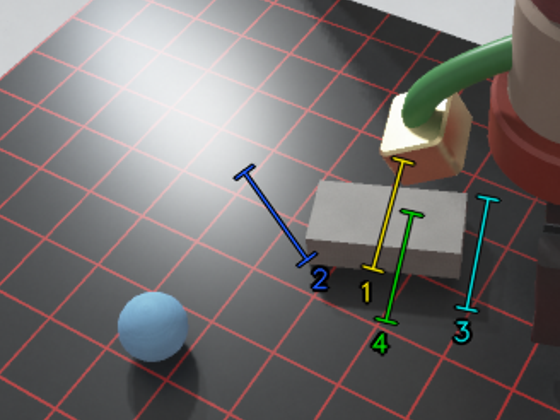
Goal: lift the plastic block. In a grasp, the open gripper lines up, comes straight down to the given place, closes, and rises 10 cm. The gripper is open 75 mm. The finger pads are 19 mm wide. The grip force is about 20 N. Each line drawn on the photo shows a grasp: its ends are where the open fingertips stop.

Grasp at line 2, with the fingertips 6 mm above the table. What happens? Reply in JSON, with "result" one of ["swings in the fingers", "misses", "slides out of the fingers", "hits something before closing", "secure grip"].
{"result": "hits something before closing"}
